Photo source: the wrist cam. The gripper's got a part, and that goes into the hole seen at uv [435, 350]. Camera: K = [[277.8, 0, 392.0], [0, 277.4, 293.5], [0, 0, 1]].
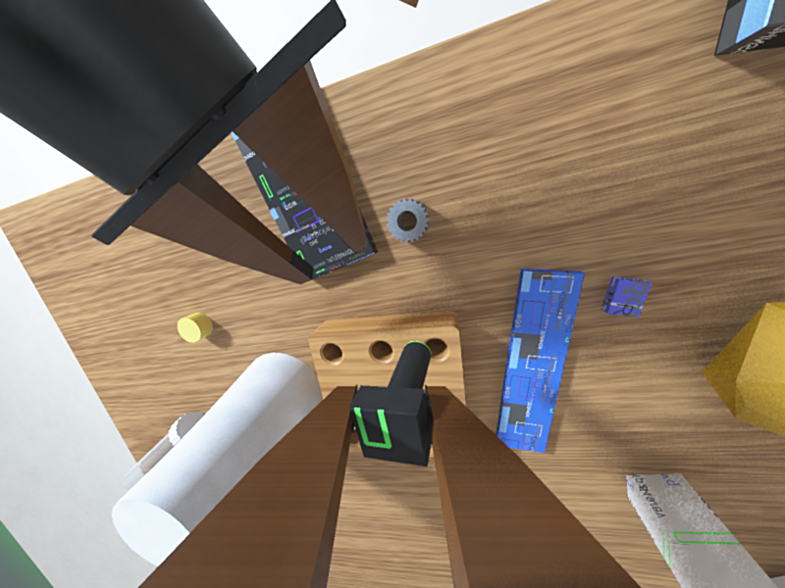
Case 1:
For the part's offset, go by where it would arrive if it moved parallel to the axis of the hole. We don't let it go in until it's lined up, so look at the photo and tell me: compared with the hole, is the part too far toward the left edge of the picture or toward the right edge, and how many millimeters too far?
Toward the left edge, 9.6 mm
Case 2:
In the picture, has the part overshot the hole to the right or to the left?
It has overshot to the left.
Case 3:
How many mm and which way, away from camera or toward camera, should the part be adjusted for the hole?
13.9 mm away from the camera.
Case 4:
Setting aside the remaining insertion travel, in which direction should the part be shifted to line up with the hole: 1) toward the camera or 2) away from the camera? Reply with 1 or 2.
2
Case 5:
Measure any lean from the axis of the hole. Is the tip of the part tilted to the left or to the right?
The tip is tilted to the right.
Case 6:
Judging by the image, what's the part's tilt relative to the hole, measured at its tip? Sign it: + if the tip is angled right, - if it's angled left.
4°
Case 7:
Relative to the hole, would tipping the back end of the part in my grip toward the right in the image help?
Yes
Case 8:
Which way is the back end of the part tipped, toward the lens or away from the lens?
Away from the lens
